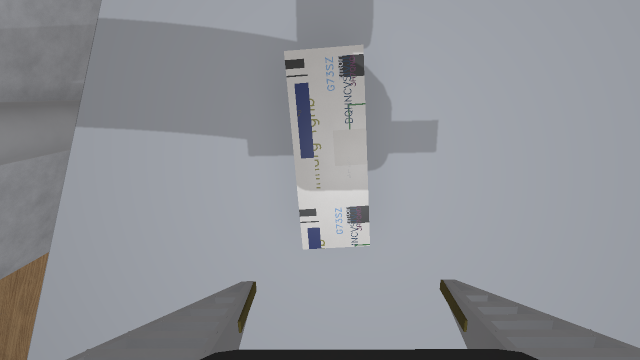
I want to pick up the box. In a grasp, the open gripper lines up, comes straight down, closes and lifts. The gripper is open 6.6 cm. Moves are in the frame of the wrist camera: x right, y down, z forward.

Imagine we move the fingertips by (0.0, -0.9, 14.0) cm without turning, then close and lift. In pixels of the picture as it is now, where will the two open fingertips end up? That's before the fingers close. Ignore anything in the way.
(291, 216) and (373, 214)

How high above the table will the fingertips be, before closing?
2.4 cm

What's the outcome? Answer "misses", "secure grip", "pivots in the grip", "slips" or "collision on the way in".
secure grip

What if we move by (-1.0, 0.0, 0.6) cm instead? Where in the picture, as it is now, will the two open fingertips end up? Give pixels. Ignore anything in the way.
(233, 281) and (408, 279)

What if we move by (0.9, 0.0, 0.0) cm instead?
(281, 285) and (465, 284)

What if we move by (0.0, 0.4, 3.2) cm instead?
(270, 270) and (413, 269)

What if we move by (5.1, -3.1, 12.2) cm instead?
(356, 190) and (445, 188)

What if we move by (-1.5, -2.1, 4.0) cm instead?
(242, 215) and (377, 213)

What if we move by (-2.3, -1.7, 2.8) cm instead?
(218, 226) and (365, 224)

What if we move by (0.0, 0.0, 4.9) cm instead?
(275, 253) and (403, 252)

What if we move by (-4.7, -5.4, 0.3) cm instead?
(131, 139) and (308, 135)
